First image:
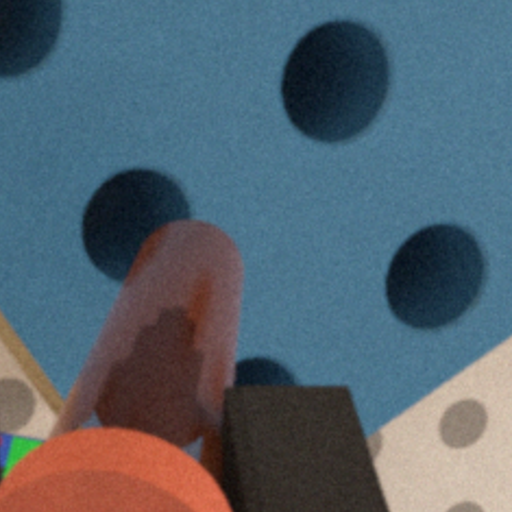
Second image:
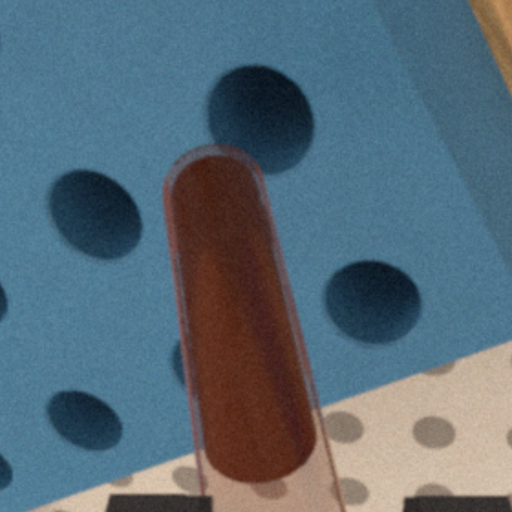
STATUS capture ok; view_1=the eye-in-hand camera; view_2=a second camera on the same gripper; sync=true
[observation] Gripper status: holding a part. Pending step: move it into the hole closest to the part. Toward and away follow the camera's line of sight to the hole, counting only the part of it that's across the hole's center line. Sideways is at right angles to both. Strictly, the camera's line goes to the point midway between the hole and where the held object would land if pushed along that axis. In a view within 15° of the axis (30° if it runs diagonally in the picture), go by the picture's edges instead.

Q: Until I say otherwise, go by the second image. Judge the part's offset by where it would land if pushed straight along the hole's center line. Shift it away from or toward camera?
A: Away
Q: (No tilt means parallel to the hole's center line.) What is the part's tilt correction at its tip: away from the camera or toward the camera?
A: The tip needs 10° toward the camera.
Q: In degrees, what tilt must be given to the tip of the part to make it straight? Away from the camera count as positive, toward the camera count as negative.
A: -10°
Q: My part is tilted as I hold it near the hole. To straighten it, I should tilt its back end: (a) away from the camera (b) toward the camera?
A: a
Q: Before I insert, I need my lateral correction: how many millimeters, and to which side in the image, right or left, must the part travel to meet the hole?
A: 1.5 mm, right
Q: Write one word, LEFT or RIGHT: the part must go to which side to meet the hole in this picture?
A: RIGHT
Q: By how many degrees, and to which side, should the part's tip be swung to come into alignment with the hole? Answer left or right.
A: 19 degrees, right
